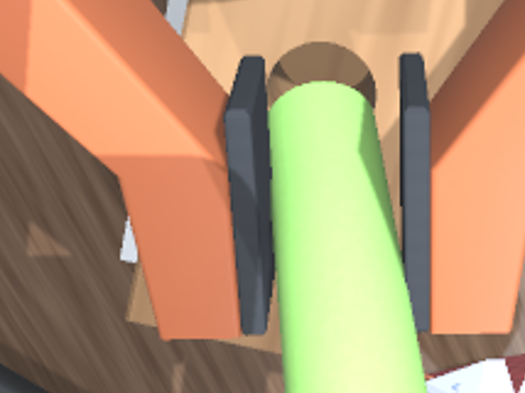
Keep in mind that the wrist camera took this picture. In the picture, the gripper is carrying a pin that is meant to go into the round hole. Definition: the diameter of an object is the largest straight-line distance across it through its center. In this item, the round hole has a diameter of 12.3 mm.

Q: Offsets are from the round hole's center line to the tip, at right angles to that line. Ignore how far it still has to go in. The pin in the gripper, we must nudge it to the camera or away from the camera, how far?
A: To the camera, 1.4 mm.
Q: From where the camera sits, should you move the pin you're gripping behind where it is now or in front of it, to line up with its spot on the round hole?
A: In front
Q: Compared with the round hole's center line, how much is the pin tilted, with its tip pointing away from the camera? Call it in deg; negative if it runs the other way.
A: -14.5
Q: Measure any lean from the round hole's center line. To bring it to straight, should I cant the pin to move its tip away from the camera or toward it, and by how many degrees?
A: Tip away from the camera, 14.5°
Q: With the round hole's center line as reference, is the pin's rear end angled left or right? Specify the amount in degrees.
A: right, 8.0°
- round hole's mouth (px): (321, 94)
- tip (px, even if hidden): (320, 124)
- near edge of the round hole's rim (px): (326, 41)
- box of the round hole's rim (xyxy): [266, 42, 376, 145]
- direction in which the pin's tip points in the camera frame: [-0.13, -0.68, 0.72]
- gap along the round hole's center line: 5.3 mm
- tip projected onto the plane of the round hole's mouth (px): (321, 106)
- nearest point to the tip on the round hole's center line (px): (319, 112)
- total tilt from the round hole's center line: 16.5°
